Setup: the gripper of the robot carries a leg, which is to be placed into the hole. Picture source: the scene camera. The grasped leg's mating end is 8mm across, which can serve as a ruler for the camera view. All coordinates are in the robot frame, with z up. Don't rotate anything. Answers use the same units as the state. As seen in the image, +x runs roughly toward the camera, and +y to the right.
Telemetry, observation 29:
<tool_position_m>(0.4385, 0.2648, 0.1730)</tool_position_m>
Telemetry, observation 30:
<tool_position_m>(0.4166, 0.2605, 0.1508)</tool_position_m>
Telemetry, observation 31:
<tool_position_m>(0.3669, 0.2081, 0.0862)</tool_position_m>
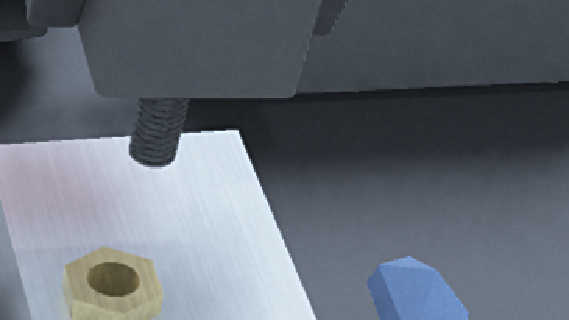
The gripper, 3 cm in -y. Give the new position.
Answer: (0.3669, 0.1781, 0.0862)
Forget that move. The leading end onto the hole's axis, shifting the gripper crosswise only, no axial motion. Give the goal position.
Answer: (0.3739, 0.2042, 0.0862)
